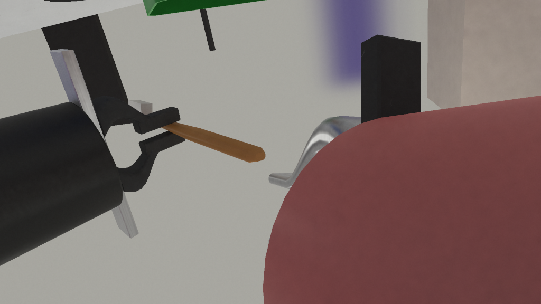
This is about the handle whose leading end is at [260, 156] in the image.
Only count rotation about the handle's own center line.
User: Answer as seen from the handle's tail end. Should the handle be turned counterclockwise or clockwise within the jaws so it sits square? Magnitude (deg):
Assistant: 15° clockwise

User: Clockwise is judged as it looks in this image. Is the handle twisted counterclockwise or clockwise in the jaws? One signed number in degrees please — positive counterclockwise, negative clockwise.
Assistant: -15
